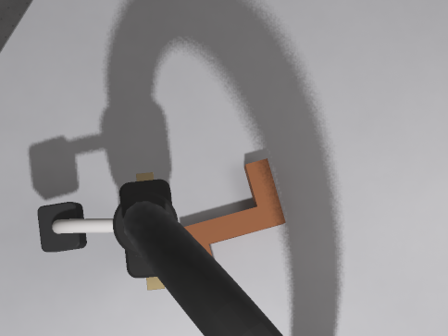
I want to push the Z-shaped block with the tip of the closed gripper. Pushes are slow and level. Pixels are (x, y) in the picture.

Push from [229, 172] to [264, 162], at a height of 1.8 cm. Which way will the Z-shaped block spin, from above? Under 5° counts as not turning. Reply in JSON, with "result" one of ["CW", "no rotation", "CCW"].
{"result": "CW"}
